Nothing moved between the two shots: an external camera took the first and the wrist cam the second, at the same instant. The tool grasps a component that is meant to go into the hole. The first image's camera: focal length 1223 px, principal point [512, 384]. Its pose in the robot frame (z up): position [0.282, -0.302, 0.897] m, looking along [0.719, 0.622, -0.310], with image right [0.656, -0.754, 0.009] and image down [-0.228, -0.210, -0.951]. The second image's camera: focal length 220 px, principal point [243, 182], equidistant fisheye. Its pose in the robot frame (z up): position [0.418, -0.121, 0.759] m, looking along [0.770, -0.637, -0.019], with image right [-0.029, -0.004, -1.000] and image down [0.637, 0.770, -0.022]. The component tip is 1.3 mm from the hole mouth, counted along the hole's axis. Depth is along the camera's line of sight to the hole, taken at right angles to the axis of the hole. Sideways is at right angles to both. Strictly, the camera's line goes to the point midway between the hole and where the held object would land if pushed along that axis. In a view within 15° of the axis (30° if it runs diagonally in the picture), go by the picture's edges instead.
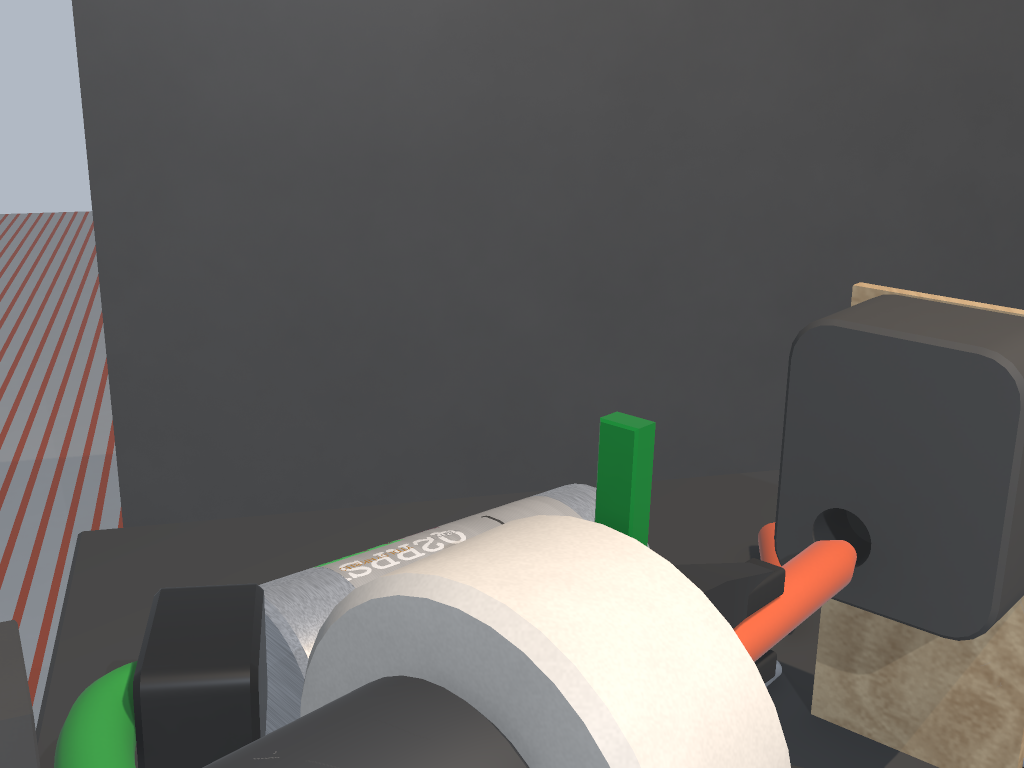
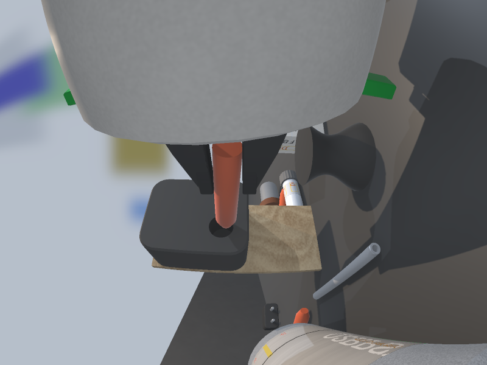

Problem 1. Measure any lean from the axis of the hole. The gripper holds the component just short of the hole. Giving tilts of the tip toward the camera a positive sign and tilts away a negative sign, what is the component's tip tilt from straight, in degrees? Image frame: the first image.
+2°
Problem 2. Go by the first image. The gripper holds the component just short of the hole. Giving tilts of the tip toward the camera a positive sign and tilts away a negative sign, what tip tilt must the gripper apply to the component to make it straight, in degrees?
-2°
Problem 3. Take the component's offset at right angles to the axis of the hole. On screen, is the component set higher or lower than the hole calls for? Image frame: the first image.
lower
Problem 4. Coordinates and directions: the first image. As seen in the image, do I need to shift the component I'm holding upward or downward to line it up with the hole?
upward
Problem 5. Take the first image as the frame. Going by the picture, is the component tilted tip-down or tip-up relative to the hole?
tip-up
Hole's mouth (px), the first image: [841, 538]
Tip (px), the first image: [843, 553]
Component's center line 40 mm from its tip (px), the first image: [758, 620]
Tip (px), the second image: [226, 223]
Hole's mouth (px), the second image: [221, 226]
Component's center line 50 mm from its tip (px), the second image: [227, 168]
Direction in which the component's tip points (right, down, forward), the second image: [-0.07, 0.63, 0.77]
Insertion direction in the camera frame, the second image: [-0.03, 0.64, 0.77]
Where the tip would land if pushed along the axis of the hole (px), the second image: [226, 224]
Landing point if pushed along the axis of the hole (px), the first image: [845, 551]
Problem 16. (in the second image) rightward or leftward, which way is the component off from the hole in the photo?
rightward
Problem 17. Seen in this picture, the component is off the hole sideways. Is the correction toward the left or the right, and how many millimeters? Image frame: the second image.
Toward the left, 3.2 mm
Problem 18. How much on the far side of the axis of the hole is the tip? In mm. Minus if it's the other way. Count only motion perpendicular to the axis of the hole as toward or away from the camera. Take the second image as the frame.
1.1
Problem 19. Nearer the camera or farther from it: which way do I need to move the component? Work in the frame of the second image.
Nearer the camera.
